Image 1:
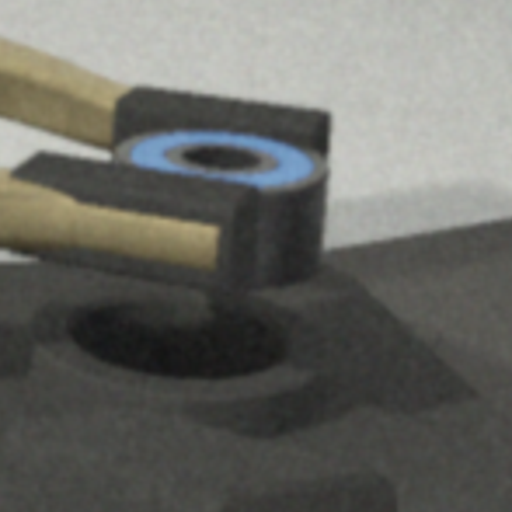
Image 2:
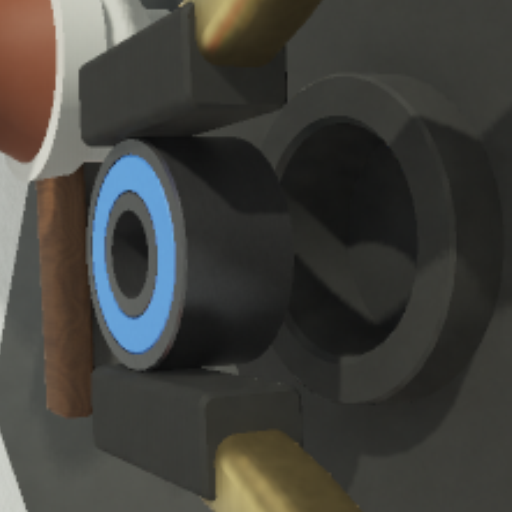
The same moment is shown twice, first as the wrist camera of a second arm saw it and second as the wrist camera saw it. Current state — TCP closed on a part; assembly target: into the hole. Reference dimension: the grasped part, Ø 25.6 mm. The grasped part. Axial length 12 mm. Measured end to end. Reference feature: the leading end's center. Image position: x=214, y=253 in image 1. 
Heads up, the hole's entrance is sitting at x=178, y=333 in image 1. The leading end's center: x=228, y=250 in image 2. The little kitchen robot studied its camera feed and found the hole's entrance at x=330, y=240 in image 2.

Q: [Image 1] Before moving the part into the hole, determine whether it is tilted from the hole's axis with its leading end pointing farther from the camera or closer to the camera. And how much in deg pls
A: 0 degrees
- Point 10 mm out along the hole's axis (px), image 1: x=183, y=258
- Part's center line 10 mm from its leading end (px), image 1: x=220, y=175
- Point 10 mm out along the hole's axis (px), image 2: x=252, y=243
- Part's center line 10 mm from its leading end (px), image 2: x=147, y=253
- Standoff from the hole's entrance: 11.0 mm
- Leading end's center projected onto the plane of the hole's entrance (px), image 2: x=311, y=247
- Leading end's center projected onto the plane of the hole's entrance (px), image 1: x=207, y=337
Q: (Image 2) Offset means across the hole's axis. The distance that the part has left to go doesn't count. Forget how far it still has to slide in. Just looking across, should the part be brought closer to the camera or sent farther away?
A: closer
